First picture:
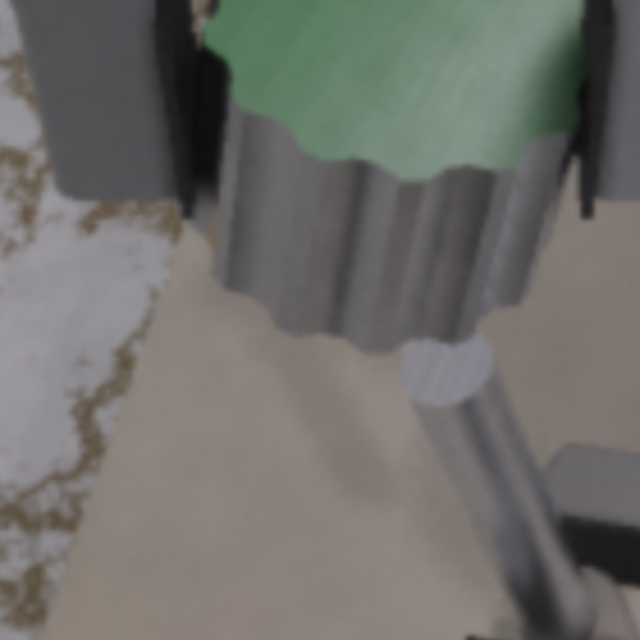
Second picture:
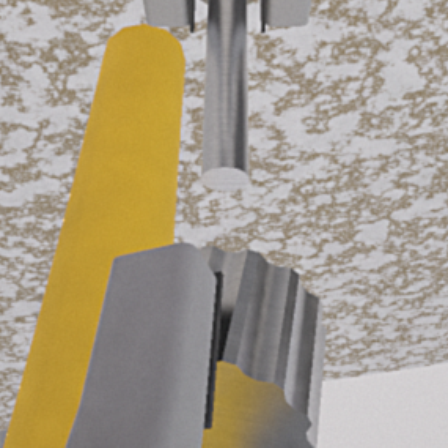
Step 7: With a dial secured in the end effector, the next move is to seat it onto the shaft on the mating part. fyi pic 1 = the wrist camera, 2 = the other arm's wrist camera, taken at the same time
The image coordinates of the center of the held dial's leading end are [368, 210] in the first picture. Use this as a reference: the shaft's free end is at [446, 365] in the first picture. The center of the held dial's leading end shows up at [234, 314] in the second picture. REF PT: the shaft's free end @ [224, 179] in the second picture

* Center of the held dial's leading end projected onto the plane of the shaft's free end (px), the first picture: [445, 382]
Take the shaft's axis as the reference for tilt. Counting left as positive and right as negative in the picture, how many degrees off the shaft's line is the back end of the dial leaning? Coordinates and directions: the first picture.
-22.8°
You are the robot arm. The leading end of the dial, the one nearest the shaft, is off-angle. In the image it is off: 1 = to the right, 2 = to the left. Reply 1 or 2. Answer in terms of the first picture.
2
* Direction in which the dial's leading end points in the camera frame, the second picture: [0.17, -0.49, 0.86]
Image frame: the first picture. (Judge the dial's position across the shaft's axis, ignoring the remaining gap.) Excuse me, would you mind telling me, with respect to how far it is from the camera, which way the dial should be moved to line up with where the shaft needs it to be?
Farther from the camera
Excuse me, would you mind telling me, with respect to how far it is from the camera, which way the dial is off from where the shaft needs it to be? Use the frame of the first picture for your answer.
Too near the camera
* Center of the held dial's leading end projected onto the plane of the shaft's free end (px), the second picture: [234, 178]
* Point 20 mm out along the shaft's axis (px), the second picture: [223, 316]
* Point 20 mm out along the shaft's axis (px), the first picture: [370, 192]
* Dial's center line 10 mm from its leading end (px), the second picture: [218, 382]
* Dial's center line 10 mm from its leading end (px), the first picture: [389, 102]
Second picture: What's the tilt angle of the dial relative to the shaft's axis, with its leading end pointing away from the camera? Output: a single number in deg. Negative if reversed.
21.3
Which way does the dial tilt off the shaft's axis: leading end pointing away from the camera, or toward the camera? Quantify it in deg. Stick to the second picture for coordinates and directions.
Away, 21.3°
